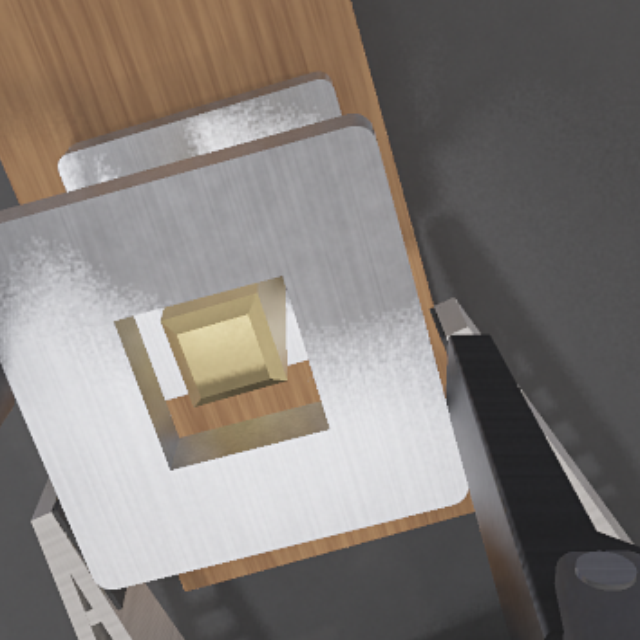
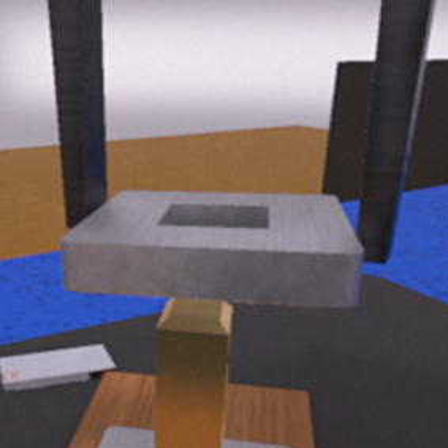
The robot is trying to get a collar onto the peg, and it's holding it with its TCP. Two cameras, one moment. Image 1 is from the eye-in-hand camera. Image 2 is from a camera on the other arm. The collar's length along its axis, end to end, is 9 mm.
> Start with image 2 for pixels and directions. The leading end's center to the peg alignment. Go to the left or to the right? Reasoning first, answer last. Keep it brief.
Leading end at (214, 259), peg at (196, 308)
Gap along the axis ≈ 9.6 mm
Pushed straight on, it lands at (212, 300)
Its miss has a component of 15.5 px to the right
Scale that way ≈ 4.71 px/mm
Offset = 15.5 / 4.71 = 3.3 mm
Answer: left

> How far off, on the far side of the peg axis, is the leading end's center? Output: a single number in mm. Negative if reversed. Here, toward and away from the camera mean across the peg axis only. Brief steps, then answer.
Image 2: leading end at (214, 259), peg at (196, 308)
Image 1: leading end at (230, 348), peg at (224, 357)
Let g be the gap along the axis, d the offset away from image 2's camera, and s the offset to the right in image 2
s ≈ 3.3 mm
In image 2 it looks 10.6 mm out along the axis: 0.92 g + 0.4 d - 0.01 s = 10.6
In image 1 it looks -1.2 mm out along the axis: 0.41 g - 0.8 d - 0.43 s = -1.2
Solving: g = 9.5 mm, d = 4.6 mm
Answer: 4.6

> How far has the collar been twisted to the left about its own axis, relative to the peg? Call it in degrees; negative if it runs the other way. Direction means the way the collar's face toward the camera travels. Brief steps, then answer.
Across its leading end, its midline runs from (96, 253) to (343, 264)
Matched to the peg, that would run from (96, 254) to (342, 264)
So it's rolled about 1° to the left
Answer: 1

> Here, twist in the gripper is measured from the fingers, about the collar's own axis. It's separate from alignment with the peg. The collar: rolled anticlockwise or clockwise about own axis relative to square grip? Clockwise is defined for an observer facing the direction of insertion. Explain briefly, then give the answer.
Across its leading end, its midline runs from (96, 253) to (343, 264)
Square in the fingers, that would run from (108, 245) to (341, 275)
So it's rolled about 16° anticlockwise
Answer: anticlockwise

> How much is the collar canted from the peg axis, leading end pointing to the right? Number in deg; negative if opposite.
1

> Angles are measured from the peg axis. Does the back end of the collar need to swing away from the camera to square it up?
No

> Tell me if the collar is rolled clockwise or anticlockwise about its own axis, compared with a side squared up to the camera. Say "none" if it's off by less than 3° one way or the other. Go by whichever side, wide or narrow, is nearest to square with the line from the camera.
clockwise
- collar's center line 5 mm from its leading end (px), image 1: (227, 363)
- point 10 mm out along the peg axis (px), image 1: (220, 387)
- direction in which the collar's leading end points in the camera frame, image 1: [-0.03, -0.35, 0.94]
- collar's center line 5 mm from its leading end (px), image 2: (215, 236)
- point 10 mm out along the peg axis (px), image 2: (198, 263)
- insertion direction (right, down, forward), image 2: [0.00, 0.93, 0.37]
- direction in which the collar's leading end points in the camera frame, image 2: [0.02, 0.94, 0.33]
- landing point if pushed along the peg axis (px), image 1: (233, 321)

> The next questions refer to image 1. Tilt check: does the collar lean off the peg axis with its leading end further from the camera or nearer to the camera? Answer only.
further

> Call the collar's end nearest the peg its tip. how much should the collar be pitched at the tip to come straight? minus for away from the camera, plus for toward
+2°

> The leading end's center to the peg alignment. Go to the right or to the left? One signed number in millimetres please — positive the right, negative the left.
-0.7

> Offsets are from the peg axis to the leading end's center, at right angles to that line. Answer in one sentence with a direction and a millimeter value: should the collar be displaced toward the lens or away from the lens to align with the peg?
It should be displaced 5.6 mm away from the lens.

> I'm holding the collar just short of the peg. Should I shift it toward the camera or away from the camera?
I should shift it away from the camera.
